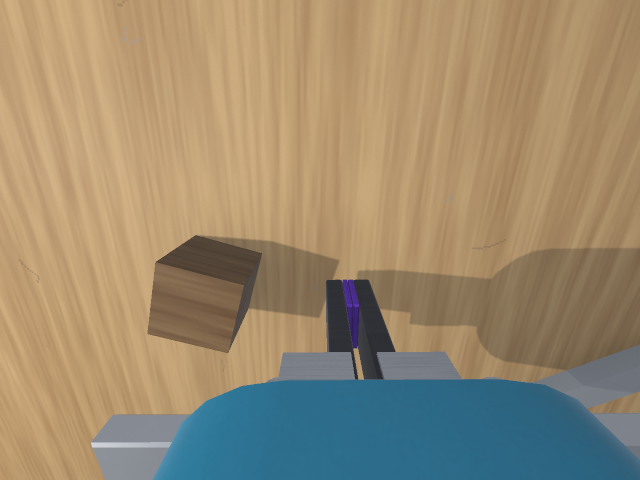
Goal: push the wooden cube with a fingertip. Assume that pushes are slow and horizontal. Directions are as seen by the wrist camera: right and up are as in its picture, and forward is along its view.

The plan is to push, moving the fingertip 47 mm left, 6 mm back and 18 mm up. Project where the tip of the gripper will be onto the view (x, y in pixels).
(221, 253)

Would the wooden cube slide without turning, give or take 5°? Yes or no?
No
